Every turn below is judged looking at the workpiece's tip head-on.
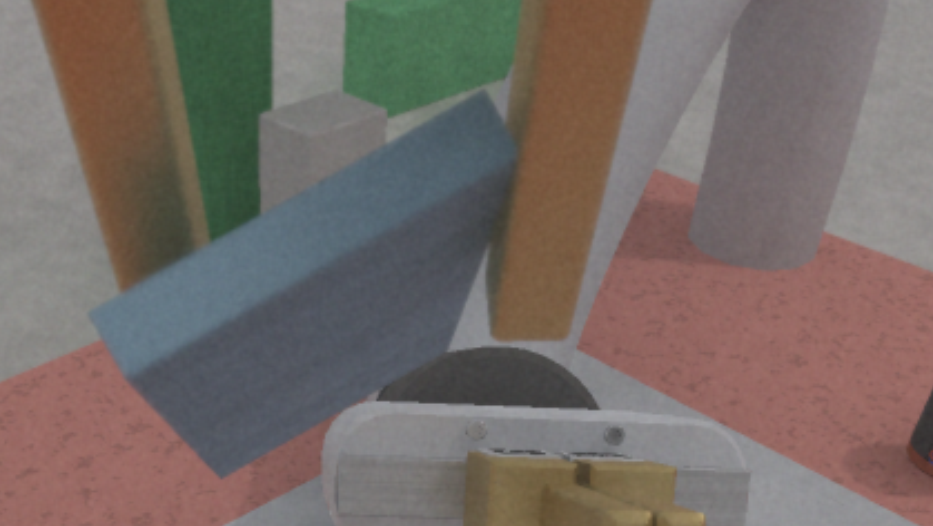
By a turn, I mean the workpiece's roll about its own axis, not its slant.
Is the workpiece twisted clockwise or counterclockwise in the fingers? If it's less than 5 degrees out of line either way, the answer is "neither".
clockwise

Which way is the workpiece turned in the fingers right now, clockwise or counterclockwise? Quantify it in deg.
28.4 degrees clockwise

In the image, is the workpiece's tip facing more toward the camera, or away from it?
away
